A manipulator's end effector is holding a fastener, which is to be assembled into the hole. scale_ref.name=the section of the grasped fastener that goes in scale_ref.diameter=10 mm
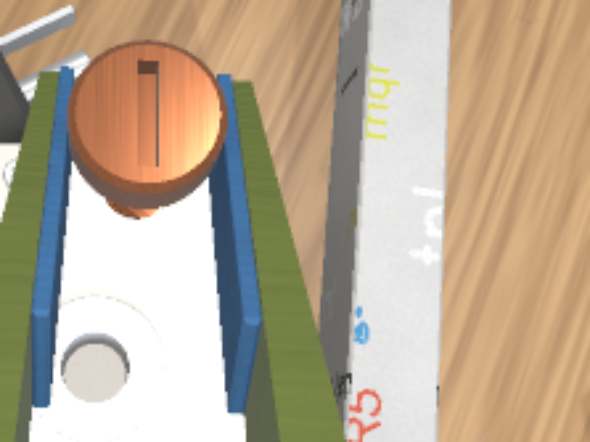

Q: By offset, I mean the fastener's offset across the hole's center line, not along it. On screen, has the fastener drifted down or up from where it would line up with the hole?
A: Up
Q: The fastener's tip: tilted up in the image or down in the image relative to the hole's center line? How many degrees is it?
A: 0 degrees
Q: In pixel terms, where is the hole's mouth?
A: (95, 367)
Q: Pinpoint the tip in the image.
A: (135, 188)
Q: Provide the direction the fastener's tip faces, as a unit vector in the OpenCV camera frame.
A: [-0.05, 0.33, 0.94]
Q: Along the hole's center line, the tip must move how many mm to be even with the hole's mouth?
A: Hard to tell from nearly end-on: roughly 1 to 19 mm. A side view would settle it.
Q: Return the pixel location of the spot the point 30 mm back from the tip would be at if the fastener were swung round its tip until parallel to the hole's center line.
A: (145, 130)
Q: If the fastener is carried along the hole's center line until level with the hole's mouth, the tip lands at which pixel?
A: (132, 210)
